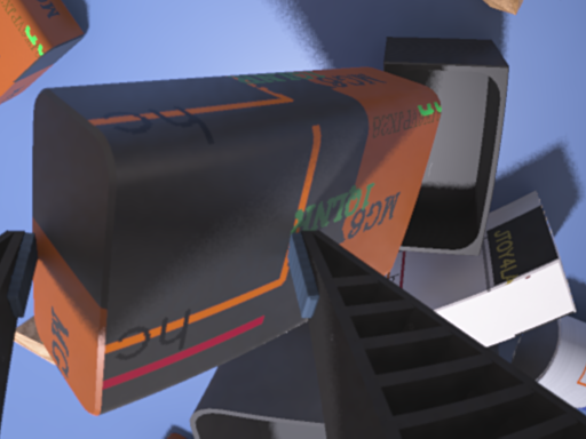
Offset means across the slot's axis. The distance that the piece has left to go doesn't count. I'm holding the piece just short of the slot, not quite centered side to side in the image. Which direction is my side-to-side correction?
Rightward.

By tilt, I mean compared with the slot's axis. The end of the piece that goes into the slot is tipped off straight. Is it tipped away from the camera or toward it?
away

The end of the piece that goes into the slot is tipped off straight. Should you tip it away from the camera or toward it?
toward

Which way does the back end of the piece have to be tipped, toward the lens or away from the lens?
Away from the lens

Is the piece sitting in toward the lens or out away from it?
in

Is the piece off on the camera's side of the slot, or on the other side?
the camera's side

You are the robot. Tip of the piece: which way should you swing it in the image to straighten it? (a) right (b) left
b

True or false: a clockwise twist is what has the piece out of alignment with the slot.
True

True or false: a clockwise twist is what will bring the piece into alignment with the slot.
False
